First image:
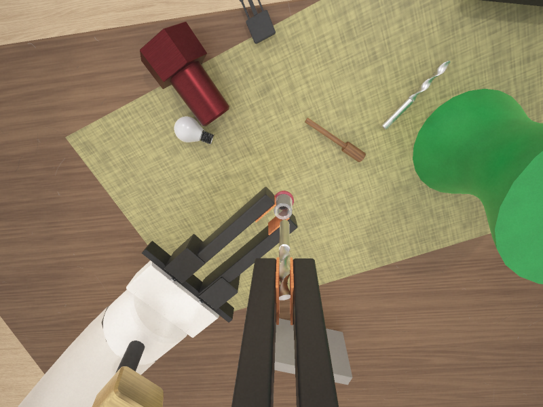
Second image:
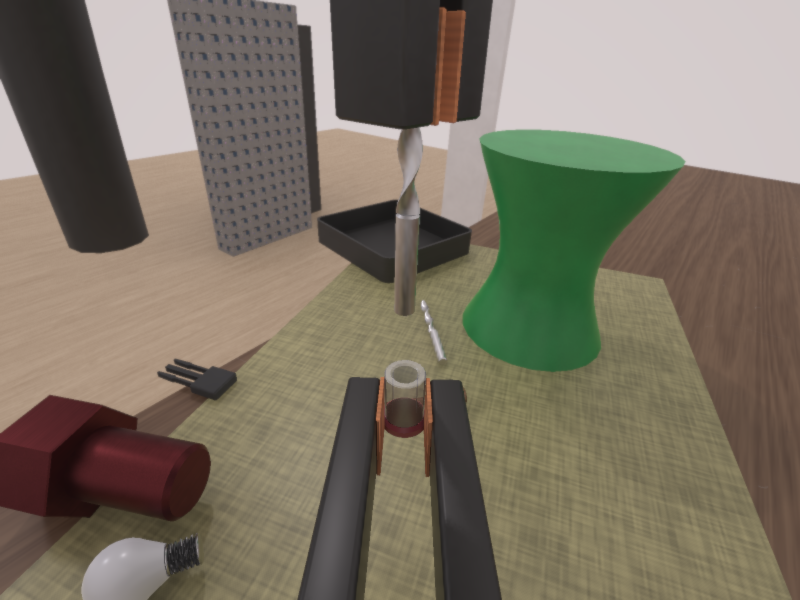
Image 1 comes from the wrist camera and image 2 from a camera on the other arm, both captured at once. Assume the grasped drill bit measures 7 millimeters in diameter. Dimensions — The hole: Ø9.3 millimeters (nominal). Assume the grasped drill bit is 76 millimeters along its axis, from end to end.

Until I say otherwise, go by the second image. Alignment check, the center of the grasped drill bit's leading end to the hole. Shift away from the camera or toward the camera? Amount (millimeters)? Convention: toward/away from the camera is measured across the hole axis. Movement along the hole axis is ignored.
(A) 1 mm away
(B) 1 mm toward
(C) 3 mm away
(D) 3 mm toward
D

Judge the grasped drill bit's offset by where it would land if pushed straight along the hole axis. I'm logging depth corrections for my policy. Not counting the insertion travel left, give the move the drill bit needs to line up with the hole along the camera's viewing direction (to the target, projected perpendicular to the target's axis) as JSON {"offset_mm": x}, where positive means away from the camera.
{"offset_mm": -3}
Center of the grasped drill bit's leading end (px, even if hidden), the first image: (284, 223)
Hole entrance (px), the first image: (283, 211)
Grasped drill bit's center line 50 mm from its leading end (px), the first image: (284, 265)
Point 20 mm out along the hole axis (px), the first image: (282, 223)
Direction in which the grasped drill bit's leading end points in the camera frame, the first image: [0.04, -0.42, 0.91]
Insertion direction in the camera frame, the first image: [0.07, -0.42, 0.90]
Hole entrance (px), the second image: (405, 372)
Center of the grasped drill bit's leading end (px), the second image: (404, 311)
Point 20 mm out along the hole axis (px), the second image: (406, 327)
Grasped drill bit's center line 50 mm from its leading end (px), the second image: (409, 156)
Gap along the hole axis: 24 mm
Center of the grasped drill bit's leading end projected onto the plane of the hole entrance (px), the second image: (403, 367)
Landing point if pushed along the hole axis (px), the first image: (285, 209)
